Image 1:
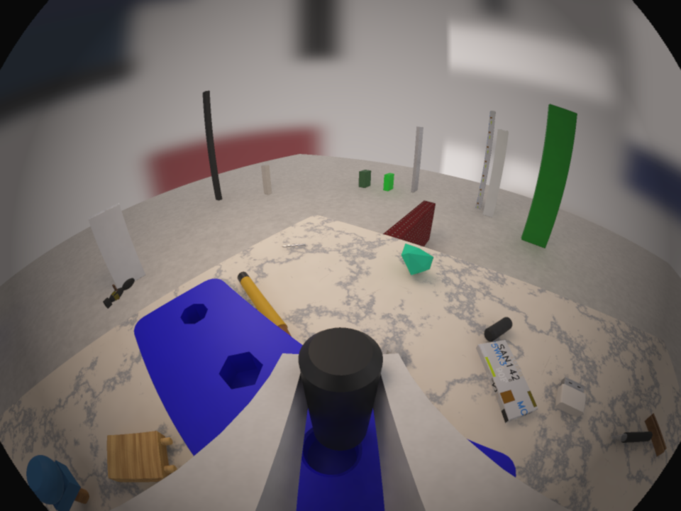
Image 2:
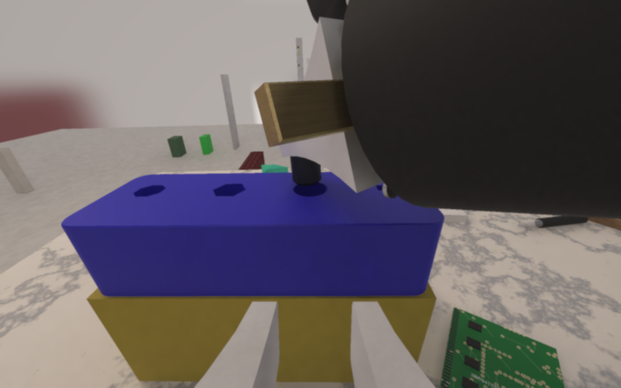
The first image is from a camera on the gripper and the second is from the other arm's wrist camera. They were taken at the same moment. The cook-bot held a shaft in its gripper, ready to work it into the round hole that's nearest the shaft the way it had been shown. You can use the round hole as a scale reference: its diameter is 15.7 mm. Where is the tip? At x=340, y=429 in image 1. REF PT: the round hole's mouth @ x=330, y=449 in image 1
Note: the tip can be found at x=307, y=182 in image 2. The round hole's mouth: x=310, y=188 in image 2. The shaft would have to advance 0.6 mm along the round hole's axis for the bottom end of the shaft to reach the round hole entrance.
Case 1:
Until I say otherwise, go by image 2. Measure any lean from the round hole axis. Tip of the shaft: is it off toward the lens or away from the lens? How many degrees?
Toward the lens, 4.0°
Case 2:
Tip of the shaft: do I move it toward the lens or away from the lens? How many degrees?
Away from the lens, 4.0°
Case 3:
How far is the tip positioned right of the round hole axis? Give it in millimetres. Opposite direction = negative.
-1
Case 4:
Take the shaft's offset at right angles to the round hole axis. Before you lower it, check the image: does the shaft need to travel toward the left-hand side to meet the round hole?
No
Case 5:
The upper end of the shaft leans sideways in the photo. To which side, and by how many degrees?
Left, 2.6°
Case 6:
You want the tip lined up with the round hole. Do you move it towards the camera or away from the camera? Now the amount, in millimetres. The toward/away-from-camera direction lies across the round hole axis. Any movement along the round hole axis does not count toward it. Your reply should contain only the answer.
towards, 7 mm
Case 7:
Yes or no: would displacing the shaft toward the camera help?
Yes
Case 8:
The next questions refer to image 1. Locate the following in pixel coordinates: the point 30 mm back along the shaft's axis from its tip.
x=340, y=373
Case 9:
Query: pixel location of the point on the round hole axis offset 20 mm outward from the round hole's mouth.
x=327, y=430
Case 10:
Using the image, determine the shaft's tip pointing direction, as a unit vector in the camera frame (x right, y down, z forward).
[0.00, 0.89, 0.46]
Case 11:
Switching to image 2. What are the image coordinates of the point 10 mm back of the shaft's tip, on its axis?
x=305, y=163
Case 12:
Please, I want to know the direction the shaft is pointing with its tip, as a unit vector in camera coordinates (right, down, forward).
[0.07, 0.92, 0.39]
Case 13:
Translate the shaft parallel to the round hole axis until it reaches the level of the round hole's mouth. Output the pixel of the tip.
x=307, y=183
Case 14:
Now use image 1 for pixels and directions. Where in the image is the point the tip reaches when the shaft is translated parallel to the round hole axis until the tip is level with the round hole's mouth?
x=340, y=429
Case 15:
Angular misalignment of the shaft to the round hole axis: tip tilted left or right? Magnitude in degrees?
left, 0.2°
